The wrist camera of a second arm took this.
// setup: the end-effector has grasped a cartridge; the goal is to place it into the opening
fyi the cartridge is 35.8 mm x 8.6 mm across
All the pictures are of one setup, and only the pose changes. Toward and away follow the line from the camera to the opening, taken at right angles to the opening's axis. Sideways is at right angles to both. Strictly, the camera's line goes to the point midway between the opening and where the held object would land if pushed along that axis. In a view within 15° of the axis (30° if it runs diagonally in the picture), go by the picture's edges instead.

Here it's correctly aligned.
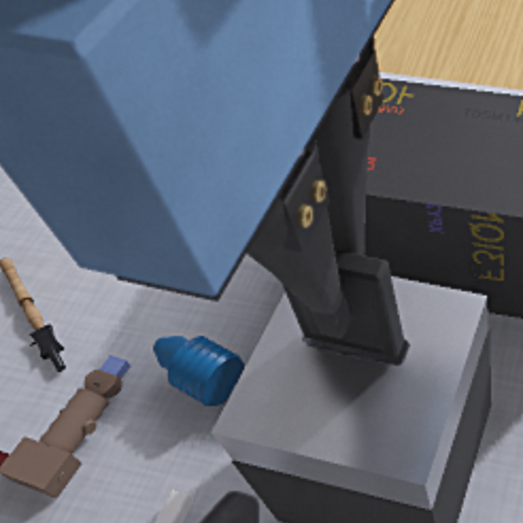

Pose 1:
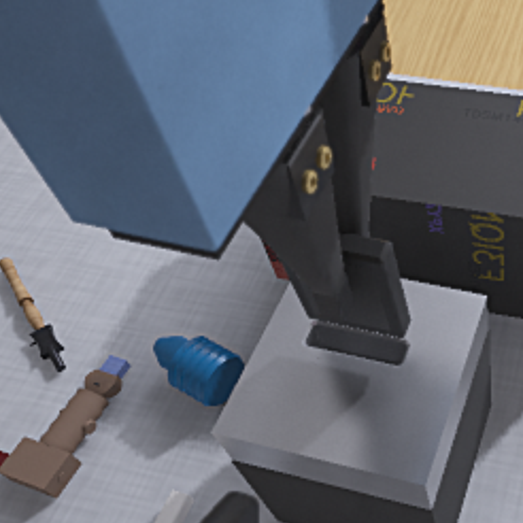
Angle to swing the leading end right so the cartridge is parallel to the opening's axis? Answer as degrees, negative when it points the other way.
-2

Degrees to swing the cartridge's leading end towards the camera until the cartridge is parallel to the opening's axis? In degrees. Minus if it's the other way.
3

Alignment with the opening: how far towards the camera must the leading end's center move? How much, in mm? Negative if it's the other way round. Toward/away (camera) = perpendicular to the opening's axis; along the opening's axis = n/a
1

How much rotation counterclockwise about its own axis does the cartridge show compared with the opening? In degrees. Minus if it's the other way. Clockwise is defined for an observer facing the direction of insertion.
0

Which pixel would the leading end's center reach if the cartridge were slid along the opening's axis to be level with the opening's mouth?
(365, 338)

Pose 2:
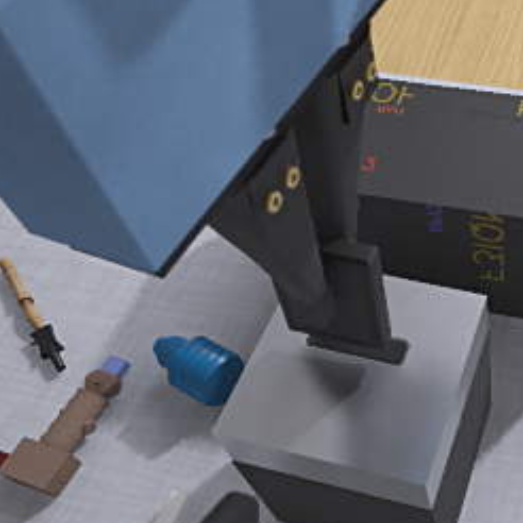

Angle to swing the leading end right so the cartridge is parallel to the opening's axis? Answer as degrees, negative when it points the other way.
3

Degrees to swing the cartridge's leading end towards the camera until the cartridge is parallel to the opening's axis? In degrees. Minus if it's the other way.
-2

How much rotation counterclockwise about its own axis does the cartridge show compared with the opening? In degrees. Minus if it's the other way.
1

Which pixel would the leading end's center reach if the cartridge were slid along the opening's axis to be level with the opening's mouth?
(344, 344)

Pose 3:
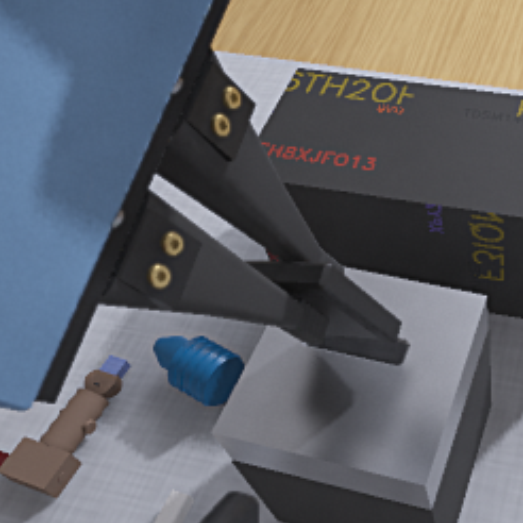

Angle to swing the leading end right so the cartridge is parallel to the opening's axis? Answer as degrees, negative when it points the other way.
-22

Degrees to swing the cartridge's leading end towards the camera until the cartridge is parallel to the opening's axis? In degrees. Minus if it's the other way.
2

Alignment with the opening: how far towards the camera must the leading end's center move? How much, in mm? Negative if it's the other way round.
-1

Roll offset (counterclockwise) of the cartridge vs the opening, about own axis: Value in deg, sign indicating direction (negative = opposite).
0

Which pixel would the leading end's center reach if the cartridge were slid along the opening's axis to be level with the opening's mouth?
(361, 344)

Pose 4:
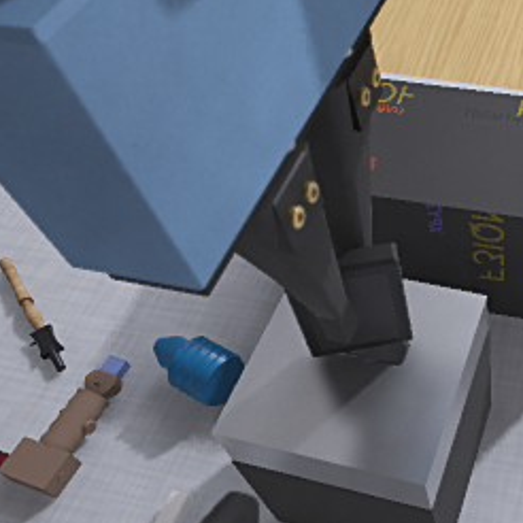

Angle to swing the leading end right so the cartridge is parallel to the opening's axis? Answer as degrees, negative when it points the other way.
0

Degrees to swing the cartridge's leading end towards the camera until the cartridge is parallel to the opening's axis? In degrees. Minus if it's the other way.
0

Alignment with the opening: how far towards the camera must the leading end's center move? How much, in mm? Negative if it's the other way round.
-2

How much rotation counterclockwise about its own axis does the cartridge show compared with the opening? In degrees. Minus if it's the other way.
26

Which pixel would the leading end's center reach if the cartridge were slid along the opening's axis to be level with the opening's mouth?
(363, 345)

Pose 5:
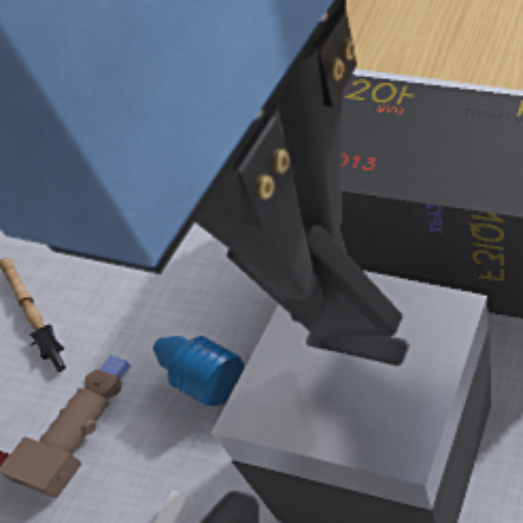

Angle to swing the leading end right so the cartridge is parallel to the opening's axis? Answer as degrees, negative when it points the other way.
-22

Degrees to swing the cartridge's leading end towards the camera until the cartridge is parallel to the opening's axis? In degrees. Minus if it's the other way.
-15

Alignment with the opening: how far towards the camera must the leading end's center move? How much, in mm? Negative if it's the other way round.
-7

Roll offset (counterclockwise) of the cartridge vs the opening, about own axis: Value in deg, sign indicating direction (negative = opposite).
-2

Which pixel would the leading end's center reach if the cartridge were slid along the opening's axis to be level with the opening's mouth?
(368, 356)

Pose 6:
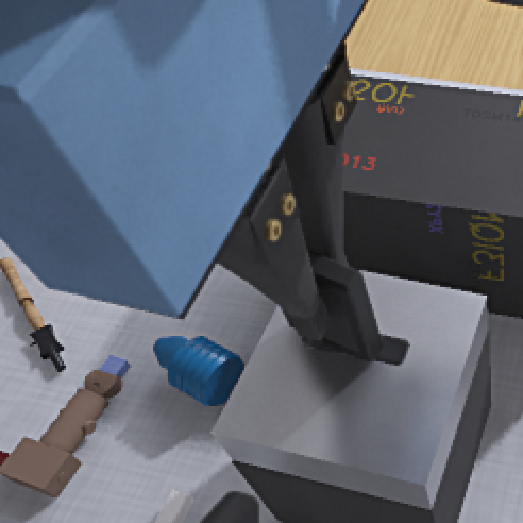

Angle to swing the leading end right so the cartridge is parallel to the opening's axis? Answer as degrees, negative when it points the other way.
-1

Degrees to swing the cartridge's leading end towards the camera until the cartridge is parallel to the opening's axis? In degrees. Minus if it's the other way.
2

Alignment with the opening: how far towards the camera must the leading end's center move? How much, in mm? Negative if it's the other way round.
5

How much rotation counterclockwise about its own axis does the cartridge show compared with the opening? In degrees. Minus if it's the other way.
-12

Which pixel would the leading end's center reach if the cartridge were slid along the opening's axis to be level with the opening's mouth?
(336, 337)

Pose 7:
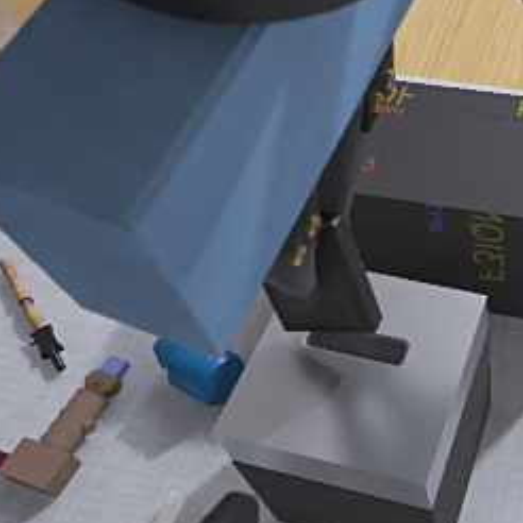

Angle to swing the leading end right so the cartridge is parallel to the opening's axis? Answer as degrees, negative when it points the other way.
-4

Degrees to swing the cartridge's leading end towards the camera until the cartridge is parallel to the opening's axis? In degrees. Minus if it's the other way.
-17

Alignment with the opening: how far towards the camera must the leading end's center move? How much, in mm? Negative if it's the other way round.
3

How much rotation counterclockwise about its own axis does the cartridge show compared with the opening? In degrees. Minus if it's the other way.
3

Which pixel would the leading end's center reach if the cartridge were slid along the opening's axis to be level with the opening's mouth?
(339, 340)
